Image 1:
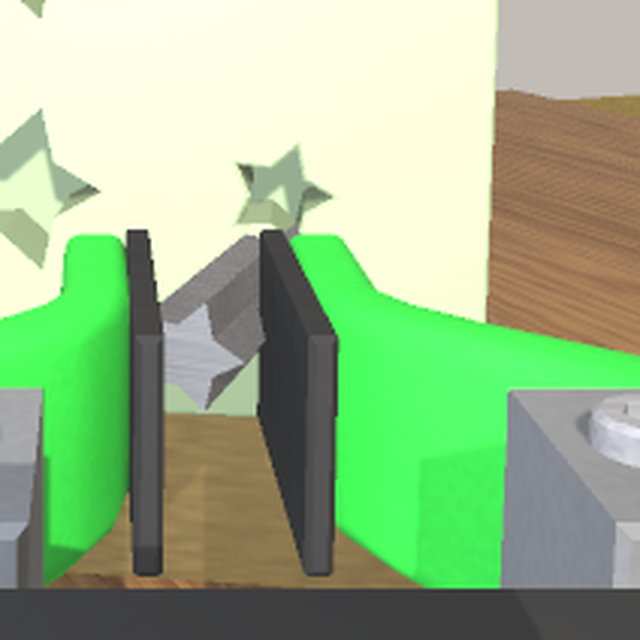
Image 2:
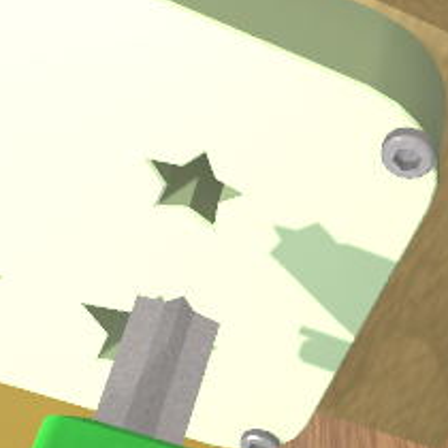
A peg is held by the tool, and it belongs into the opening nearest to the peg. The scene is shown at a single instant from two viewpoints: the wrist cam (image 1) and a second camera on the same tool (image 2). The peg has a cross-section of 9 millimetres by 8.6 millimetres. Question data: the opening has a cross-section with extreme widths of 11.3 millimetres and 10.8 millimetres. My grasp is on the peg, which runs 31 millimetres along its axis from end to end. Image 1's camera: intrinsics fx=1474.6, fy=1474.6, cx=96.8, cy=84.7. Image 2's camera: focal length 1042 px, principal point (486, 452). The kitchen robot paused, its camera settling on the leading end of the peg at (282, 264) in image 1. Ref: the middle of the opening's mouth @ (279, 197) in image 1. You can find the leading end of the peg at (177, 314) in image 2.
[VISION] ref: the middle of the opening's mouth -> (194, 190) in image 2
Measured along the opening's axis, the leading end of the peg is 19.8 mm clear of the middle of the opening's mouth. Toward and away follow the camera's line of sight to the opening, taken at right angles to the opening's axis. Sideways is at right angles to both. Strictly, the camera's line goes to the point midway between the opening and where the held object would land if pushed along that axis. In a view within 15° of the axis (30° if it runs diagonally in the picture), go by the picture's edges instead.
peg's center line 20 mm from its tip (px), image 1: (225, 319)
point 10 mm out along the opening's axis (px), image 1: (278, 217)
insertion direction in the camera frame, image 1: [0.14, -0.15, 0.98]
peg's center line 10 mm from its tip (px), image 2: (150, 395)
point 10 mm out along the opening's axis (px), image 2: (174, 248)
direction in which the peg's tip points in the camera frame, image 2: [0.16, -0.90, 0.40]
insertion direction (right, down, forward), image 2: [0.06, -0.81, 0.58]
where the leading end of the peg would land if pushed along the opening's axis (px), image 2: (215, 193)
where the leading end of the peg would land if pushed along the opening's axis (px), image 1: (284, 218)
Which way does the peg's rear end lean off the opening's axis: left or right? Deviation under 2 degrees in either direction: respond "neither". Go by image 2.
neither
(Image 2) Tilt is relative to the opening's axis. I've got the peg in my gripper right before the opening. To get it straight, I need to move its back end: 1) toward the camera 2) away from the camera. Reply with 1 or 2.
1
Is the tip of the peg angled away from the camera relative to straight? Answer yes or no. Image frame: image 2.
no
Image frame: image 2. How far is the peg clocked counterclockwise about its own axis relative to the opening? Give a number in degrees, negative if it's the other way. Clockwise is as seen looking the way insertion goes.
0
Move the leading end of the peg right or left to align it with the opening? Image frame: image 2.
left
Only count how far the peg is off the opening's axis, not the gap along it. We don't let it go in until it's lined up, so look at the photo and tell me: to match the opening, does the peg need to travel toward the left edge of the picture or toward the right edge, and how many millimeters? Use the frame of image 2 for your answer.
Toward the left edge, 2.4 mm
